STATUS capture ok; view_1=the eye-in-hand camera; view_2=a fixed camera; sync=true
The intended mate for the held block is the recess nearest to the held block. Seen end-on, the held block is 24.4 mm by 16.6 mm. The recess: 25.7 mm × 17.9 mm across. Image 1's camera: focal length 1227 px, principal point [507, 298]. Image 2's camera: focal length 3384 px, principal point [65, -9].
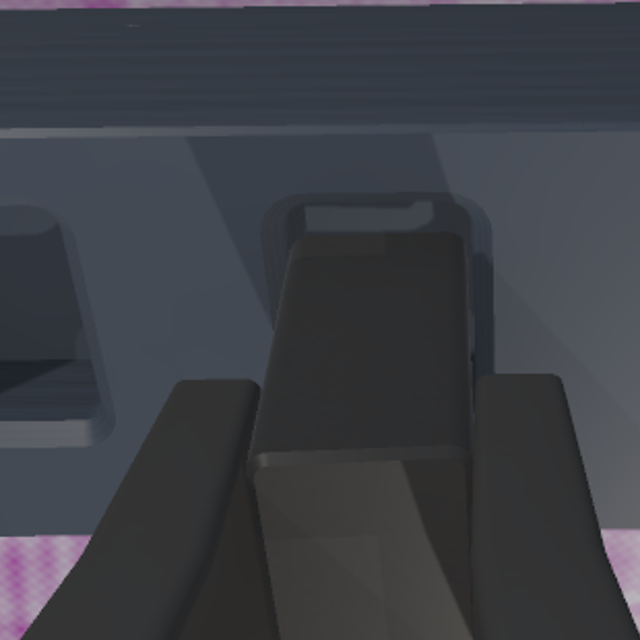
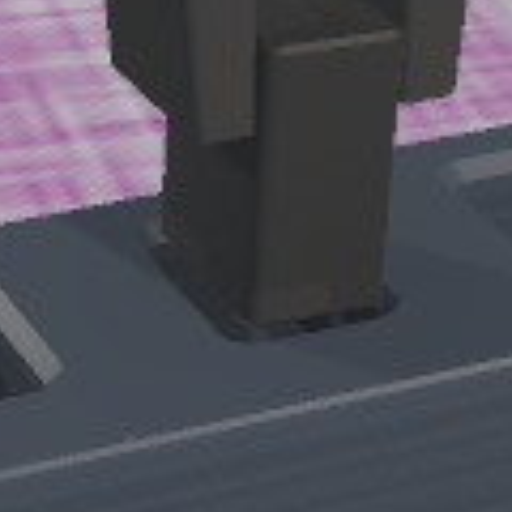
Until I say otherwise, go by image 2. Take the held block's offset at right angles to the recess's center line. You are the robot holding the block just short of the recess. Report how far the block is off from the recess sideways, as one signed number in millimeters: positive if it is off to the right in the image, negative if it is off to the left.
+0.7 mm
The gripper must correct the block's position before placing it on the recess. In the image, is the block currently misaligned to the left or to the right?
To the right
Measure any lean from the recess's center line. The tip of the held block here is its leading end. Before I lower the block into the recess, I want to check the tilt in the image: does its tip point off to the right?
No
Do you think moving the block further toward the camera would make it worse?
Yes
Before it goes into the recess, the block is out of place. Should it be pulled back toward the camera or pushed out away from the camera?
Pushed out
